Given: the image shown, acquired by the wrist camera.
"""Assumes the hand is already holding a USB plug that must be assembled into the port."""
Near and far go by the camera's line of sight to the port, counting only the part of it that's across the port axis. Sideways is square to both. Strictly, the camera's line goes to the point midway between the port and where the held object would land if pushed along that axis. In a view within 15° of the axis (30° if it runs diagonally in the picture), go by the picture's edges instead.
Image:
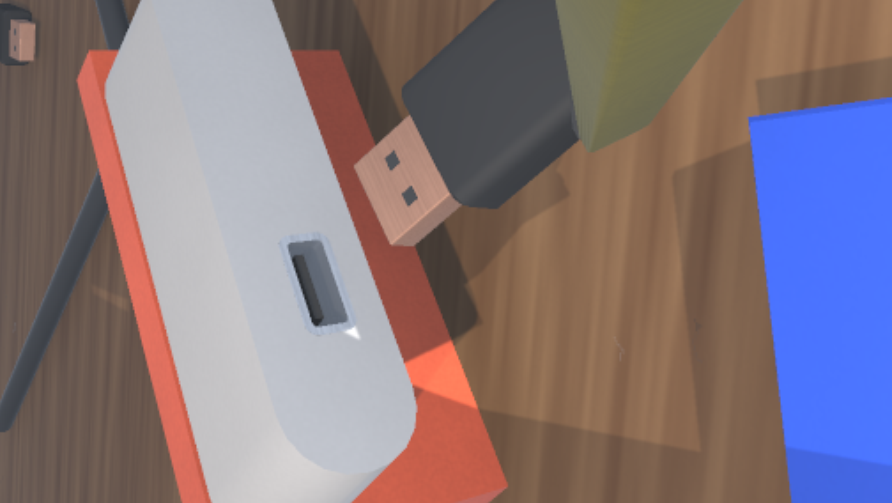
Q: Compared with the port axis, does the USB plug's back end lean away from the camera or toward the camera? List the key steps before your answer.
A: If it were straight, the USB plug would be seen about 41° from end-on
It's seen about 58° from end-on
Its back end leans 58 - 41 = 17° away from the camera, so its leading end points toward the camera
Answer: Away
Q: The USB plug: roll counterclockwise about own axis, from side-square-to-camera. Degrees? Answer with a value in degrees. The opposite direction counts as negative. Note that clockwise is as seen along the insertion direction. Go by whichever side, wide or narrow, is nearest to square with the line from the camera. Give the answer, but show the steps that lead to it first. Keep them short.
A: Across its leading end, its midline runs from (364, 167) to (401, 246)
Square to the camera, that would run from (350, 170) to (414, 242)
So it's rolled about 29° clockwise
Answer: -29
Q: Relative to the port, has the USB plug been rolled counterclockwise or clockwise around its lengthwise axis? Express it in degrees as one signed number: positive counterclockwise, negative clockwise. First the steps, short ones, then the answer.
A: Across its leading end, its midline runs from (364, 167) to (401, 246)
Matched to the port, that would run from (366, 167) to (399, 246)
So it's rolled about 4° counterclockwise
Answer: 4
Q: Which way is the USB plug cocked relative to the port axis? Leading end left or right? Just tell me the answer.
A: Left
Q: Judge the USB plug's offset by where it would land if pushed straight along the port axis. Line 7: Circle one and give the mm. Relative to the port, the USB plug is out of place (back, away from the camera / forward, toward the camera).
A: Back, away from the camera, 0.9 mm
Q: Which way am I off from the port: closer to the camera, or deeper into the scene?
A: Deeper into the scene.
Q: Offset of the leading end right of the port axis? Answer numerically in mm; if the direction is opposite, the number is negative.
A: 0.9
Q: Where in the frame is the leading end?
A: (382, 206)
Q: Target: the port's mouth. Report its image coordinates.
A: (317, 282)
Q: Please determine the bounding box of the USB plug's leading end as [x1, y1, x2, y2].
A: [351, 165, 413, 247]
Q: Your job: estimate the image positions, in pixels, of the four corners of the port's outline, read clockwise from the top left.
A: (285, 243), (320, 239), (349, 321), (313, 327)
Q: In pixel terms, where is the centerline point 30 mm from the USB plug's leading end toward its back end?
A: (552, 56)
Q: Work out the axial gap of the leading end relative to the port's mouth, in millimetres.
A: 18.7 mm
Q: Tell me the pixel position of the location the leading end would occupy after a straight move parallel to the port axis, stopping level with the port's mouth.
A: (326, 281)
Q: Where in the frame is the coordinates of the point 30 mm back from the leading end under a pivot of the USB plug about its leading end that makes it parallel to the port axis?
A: (494, 57)
